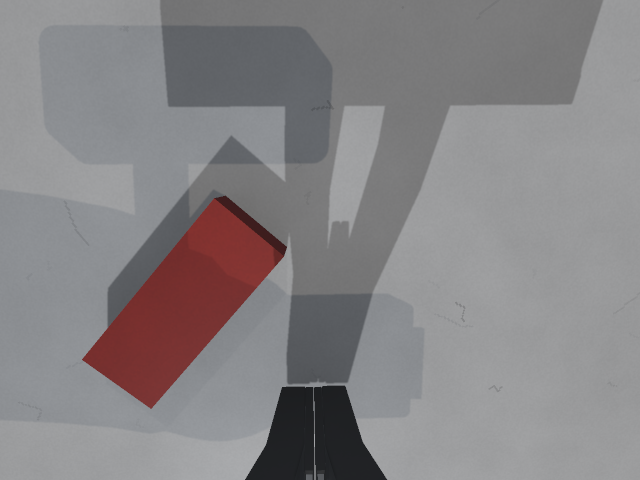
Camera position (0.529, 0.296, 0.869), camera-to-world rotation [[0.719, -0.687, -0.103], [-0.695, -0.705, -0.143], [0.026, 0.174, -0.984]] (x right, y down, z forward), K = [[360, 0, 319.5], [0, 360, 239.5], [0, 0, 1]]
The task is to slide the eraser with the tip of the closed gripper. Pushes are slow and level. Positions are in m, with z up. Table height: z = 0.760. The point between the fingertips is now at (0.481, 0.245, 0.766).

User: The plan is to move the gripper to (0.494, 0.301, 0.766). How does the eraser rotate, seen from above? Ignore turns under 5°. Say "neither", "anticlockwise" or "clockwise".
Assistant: anticlockwise
